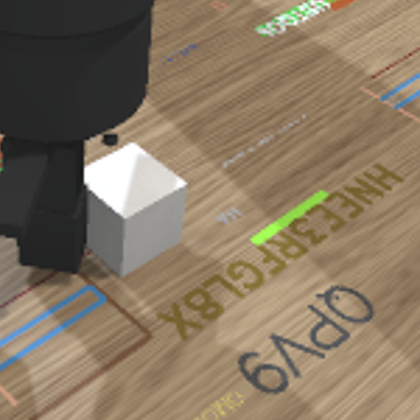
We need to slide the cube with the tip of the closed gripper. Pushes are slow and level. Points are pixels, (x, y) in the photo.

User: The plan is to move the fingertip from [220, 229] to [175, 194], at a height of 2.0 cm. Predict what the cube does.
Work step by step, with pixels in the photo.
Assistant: In the photo, it goes mostly left.
The center of mass is at [127, 208]. Projected to the push's height, it's at [128, 196].
The push's line passes above the center of mass.
Pushing left, above the center of mass, turns it counterclockwise.
Answer: It slides, and turns counterclockwise by about 35° (seen from above).
